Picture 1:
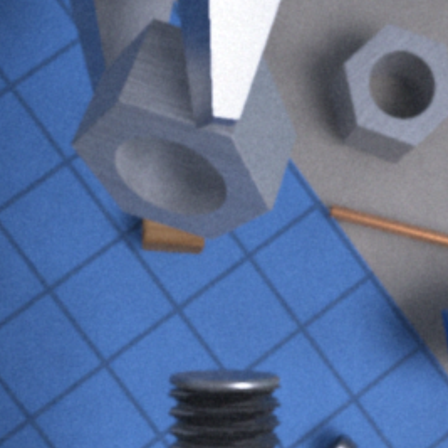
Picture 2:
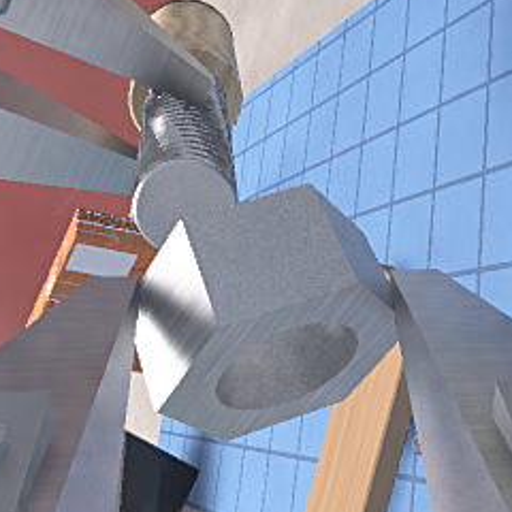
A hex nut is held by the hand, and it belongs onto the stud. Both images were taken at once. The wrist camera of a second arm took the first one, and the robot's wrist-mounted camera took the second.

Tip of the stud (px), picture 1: (224, 374)
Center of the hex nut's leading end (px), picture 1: (170, 178)
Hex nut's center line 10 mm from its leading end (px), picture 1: (188, 133)
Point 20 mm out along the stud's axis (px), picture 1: (224, 256)
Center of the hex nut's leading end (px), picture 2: (247, 265)
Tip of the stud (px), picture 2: (185, 208)
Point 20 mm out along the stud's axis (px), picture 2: (185, 261)
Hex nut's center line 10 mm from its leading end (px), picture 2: (270, 323)
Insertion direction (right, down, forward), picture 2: [-0.07, -0.26, 0.96]
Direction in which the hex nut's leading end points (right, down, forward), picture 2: [-0.33, -0.66, 0.68]
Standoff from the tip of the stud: 34 mm
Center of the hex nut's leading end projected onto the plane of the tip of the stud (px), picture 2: (236, 176)
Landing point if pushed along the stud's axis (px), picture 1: (171, 371)

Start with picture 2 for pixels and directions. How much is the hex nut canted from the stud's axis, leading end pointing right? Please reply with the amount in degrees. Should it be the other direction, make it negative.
-14.7

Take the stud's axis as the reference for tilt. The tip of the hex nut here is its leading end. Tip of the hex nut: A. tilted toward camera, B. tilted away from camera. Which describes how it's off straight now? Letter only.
A

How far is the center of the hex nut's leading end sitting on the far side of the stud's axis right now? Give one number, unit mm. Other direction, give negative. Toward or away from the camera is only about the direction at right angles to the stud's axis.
-6

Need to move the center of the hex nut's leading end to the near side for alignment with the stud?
No

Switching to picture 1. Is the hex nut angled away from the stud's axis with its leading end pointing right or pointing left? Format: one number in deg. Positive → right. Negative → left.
-17.7

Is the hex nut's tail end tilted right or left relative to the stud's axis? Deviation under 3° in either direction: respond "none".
Right
